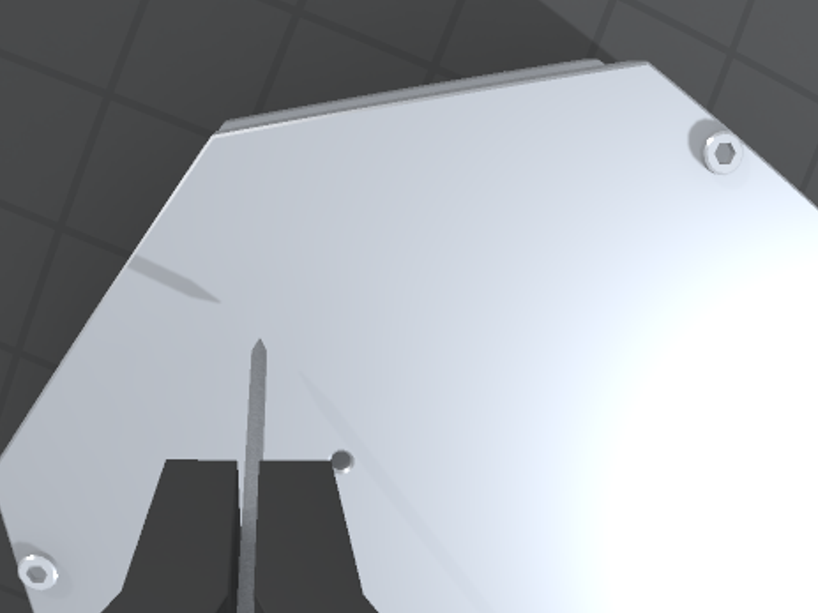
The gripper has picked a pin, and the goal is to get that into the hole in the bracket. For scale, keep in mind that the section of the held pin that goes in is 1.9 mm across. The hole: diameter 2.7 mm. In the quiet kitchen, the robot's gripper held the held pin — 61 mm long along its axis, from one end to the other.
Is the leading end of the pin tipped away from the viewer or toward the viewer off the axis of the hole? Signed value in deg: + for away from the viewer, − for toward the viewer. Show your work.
Leading end at (259, 339)
30 mm back along its center line: (251, 512)
If it were straight, that would be at (250, 430)
The difference has a component of 87.8 px away from the viewer
At about 9.39 px/mm, that's 87.8 / 9.39 = 9.4 mm
Its back end leans asin(9.4 / 30) = 18° that way, so its leading end points toward the viewer
So: -18

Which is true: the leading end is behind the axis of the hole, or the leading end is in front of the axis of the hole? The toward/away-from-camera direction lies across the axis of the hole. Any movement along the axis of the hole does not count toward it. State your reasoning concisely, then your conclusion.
Leading end at (259, 339), hole at (340, 461)
Gap along the axis ≈ 3.9 mm
Pushed straight in, it lands at (260, 330)
Its miss has a component of 134.1 px toward the viewer
Scale that way ≈ 7.21 px/mm
Offset = 134.1 / 7.21 = 18.6 mm
So: in front

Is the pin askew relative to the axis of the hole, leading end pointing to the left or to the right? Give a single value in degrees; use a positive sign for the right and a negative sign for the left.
1

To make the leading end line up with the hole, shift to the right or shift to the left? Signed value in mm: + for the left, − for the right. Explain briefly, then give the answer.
Leading end at (259, 339), hole at (340, 461)
Gap along the axis ≈ 3.9 mm
Pushed straight in, it lands at (260, 330)
Its miss has a component of 76.1 px to the left
Scale that way ≈ 7.72 px/mm
Offset = 76.1 / 7.72 = 9.9 mm
So: -9.9

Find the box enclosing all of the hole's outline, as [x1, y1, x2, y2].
[330, 452, 351, 471]

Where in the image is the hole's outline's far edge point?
(341, 471)

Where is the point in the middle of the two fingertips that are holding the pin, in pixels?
(251, 545)

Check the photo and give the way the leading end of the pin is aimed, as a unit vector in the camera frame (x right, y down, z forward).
[0.00, -0.48, 0.88]

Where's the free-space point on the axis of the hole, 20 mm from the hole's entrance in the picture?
(349, 532)

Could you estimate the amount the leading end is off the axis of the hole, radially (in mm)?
21.0
